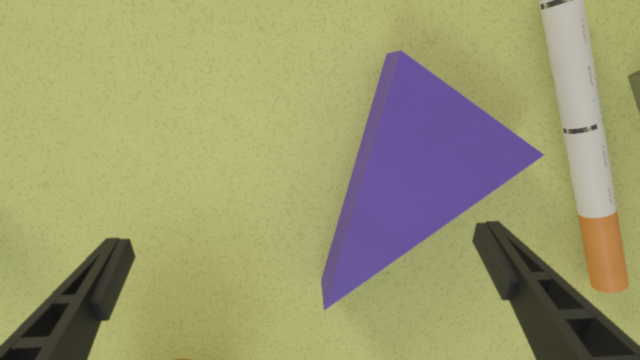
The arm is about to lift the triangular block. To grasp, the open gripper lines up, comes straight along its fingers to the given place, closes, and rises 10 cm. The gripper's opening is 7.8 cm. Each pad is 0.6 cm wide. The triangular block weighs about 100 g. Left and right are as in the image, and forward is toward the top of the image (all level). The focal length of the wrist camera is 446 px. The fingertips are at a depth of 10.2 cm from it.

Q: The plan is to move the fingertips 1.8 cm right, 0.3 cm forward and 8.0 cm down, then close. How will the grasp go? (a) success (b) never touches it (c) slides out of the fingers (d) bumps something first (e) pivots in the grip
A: d

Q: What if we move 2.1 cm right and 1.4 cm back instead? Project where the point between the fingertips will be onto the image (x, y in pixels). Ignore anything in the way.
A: (392, 293)

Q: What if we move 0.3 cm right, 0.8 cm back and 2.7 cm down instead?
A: (316, 230)
